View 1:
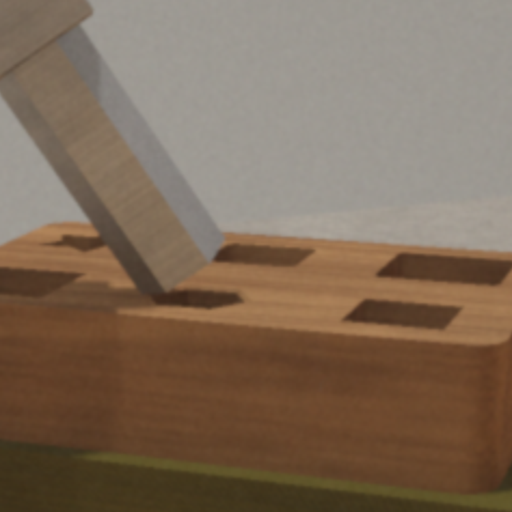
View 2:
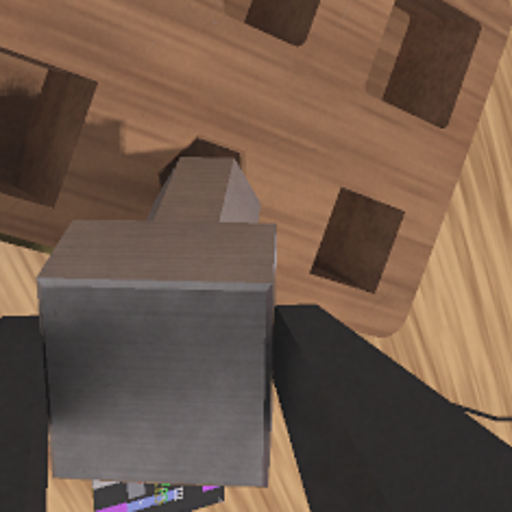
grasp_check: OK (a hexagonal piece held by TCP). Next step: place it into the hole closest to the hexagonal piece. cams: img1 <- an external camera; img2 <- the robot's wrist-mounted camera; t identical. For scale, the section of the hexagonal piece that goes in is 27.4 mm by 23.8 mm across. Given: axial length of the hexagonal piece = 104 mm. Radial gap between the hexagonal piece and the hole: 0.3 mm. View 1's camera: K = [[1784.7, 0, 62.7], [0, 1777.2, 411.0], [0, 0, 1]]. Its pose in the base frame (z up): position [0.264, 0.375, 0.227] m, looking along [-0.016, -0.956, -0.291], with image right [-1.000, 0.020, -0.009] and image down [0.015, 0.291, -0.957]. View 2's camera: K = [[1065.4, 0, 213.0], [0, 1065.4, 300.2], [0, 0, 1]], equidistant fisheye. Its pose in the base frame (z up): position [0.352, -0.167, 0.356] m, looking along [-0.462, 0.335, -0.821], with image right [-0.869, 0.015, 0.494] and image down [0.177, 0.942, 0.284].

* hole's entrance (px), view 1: [198, 296]
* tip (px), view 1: [183, 266]
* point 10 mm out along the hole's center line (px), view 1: [198, 260]
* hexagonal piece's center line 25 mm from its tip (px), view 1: [132, 192]
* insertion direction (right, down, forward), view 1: [0.01, 0.96, 0.29]
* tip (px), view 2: [207, 202]
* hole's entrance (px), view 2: [205, 188]
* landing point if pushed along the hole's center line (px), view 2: [191, 195]
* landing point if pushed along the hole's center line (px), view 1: [183, 297]
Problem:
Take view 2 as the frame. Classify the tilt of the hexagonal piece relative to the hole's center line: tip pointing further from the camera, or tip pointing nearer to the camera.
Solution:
further
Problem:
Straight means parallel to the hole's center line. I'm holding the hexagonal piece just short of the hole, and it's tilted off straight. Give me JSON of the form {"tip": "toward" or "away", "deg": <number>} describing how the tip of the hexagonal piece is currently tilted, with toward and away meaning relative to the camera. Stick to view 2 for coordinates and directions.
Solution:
{"tip": "away", "deg": 30}
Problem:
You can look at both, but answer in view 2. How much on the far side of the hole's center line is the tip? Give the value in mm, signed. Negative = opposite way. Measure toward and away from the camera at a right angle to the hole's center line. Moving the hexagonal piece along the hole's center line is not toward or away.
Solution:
-3.3
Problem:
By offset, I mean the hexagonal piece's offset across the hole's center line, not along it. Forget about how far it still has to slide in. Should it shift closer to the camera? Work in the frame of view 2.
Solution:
No
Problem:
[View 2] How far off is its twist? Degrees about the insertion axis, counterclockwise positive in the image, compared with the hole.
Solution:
+24
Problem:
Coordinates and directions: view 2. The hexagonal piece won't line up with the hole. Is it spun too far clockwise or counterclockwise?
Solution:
It's spun 24° too far counterclockwise.
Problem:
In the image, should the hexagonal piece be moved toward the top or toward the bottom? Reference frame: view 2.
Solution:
Top
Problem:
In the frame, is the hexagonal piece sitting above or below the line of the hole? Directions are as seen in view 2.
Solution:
Below
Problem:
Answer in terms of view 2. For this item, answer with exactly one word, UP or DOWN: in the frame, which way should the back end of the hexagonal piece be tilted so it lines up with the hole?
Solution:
UP
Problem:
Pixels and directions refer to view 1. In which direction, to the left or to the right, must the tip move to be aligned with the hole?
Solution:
right
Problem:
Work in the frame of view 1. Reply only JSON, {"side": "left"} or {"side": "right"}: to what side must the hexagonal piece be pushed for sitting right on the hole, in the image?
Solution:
{"side": "right"}
